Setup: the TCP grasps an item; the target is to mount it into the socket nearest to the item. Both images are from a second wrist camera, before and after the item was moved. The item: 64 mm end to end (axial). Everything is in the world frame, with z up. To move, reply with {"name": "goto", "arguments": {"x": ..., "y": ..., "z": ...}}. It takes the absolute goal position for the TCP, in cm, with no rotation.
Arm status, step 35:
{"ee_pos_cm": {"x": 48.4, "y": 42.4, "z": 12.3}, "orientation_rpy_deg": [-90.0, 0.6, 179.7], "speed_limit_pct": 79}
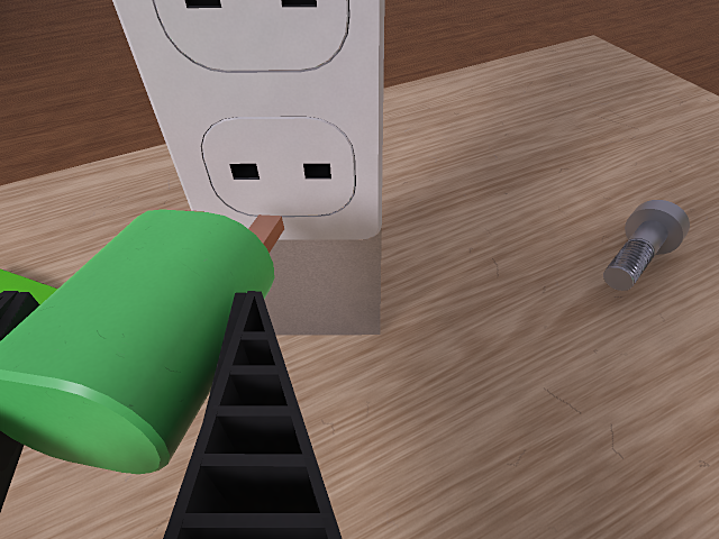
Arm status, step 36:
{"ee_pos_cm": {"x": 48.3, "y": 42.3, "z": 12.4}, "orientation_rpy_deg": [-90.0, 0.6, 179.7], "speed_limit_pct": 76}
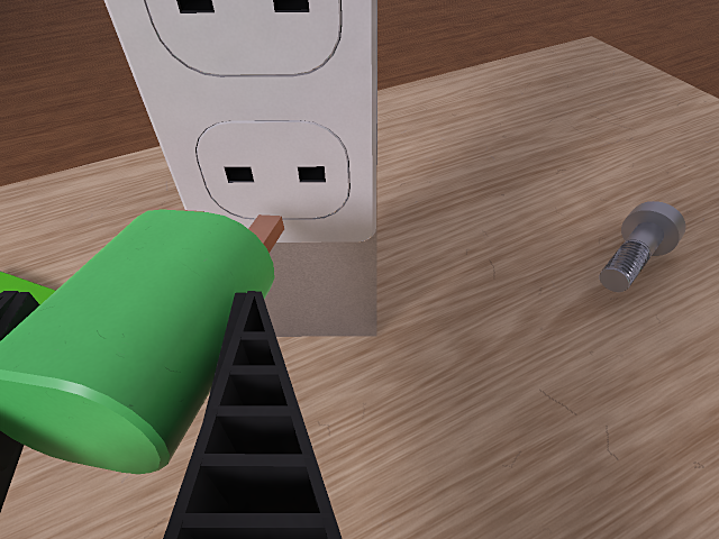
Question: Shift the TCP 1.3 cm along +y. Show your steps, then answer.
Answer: Now at {"x": 48.3, "y": 42.3, "z": 12.4}
Move by {"x": 0.0, "y": 1.3, "z": 0.0}
x: 48.3 + 0.0 = 48.3
y: 42.3 + 1.3 = 43.6
z: 12.4 + 0.0 = 12.4
Answer: {"name": "goto", "arguments": {"x": 48.3, "y": 43.6, "z": 12.4}}

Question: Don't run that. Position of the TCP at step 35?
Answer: {"x": 48.4, "y": 42.4, "z": 12.3}
